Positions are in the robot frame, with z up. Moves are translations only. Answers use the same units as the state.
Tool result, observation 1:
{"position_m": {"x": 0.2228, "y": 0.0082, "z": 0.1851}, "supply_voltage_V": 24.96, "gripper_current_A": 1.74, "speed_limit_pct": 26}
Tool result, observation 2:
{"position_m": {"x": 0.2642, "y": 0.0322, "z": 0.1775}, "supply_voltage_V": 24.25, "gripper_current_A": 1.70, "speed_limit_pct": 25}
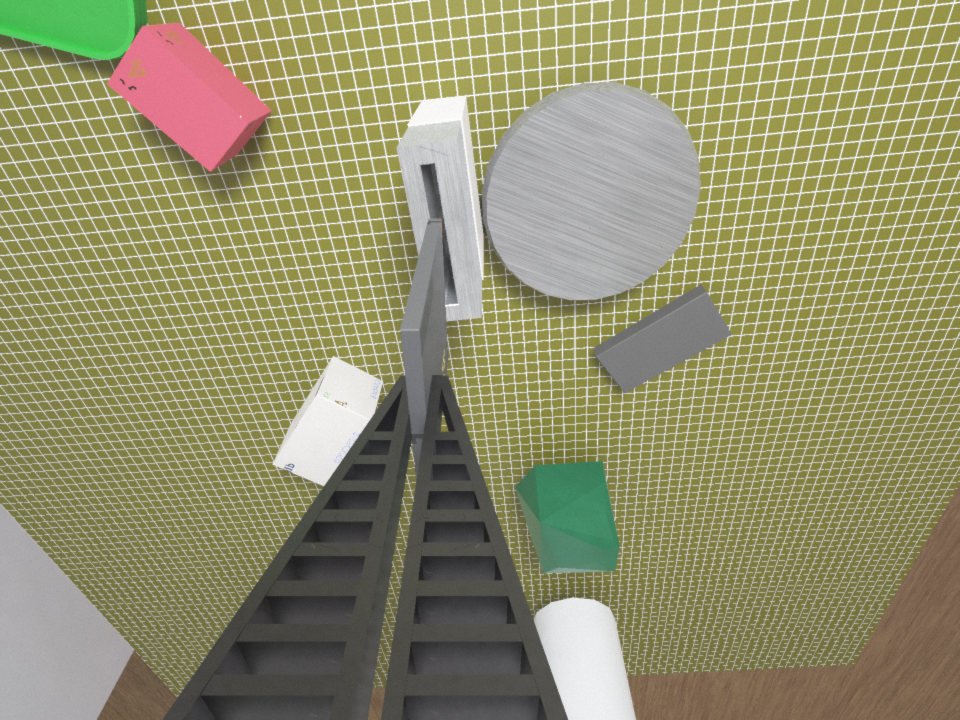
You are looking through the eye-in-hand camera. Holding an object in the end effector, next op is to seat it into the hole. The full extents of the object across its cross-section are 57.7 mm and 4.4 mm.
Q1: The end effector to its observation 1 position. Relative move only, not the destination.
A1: {"x": -0.0414, "y": -0.0240, "z": 0.0076}

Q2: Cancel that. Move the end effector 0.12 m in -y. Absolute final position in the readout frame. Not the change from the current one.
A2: {"x": 0.2642, "y": -0.0878, "z": 0.1775}
